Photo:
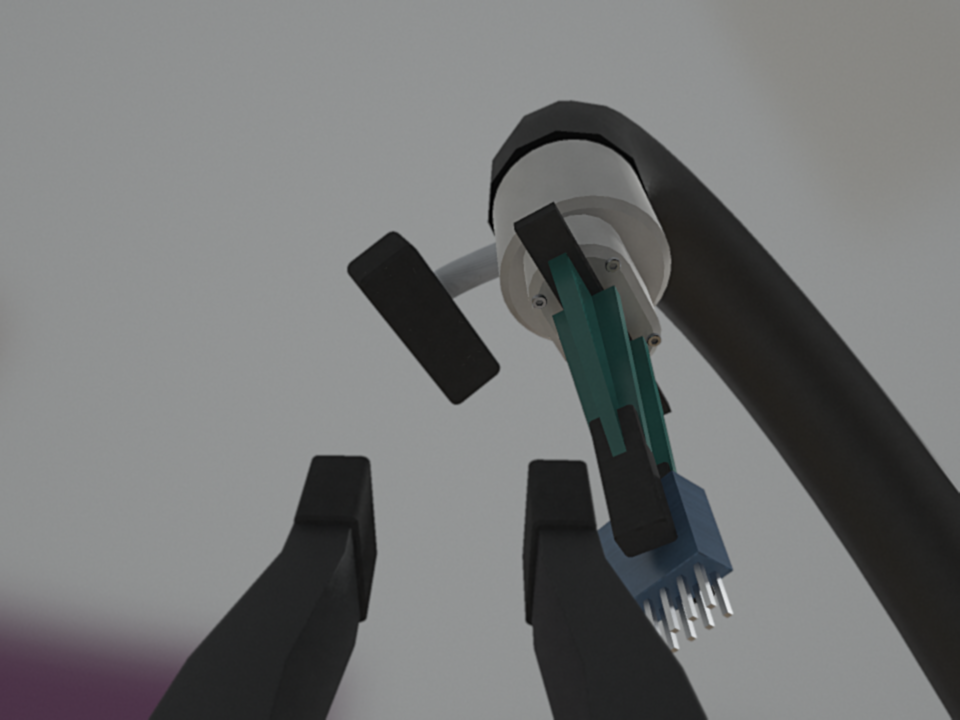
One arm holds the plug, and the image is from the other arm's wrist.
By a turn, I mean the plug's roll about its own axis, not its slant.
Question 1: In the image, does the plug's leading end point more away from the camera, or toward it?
toward
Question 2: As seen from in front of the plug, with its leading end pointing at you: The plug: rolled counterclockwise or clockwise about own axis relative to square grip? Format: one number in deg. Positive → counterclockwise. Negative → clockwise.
22.4
